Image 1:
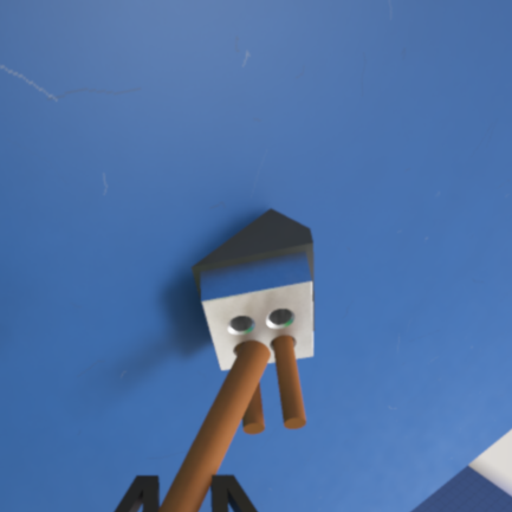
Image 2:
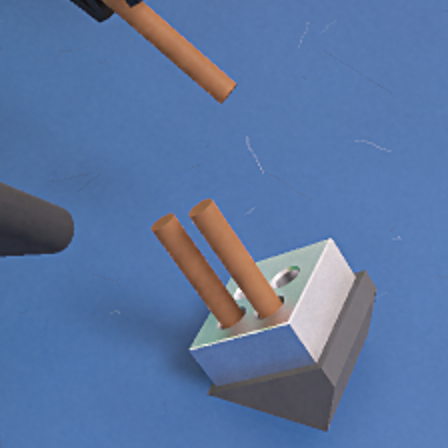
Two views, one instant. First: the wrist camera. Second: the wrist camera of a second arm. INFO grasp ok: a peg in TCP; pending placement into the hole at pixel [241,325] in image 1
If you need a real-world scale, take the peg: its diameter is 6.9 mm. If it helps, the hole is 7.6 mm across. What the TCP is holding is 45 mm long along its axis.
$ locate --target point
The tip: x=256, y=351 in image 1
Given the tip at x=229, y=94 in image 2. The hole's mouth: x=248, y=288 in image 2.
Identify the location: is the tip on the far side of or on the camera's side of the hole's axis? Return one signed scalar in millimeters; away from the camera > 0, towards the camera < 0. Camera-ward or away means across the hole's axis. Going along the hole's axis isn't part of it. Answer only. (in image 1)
-34.5
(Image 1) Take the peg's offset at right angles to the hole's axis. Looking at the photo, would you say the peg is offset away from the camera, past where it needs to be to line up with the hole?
No
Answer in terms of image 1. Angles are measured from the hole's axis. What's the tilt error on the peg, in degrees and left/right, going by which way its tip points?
25° right
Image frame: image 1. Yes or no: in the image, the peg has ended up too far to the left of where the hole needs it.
No
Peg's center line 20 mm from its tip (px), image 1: x=223, y=419
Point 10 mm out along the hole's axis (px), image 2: x=228, y=260
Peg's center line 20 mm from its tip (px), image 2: x=171, y=44
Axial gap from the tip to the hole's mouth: 40.1 mm
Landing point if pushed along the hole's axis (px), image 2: x=302, y=211
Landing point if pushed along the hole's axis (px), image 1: x=243, y=236
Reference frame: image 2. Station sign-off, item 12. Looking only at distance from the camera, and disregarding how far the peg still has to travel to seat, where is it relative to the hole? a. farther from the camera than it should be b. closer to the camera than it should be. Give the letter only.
a
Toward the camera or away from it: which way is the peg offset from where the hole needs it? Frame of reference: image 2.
Away
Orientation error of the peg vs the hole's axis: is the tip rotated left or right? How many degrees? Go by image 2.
16° right
